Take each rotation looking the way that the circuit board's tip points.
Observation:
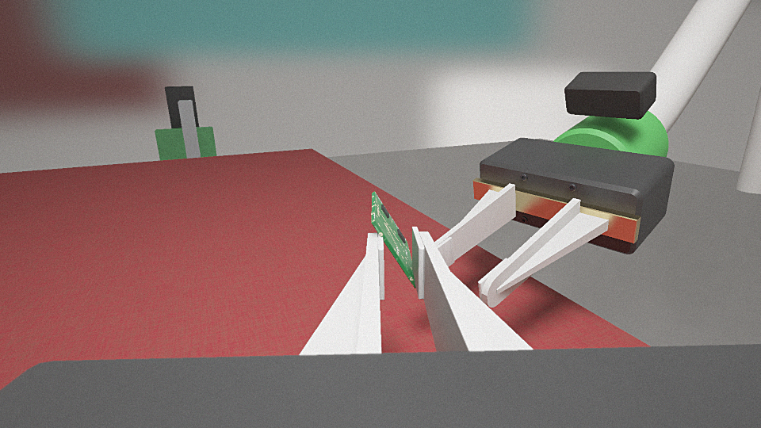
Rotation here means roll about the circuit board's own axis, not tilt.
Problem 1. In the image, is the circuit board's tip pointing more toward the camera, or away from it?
away
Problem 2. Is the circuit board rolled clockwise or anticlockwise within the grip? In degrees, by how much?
anticlockwise, 31°
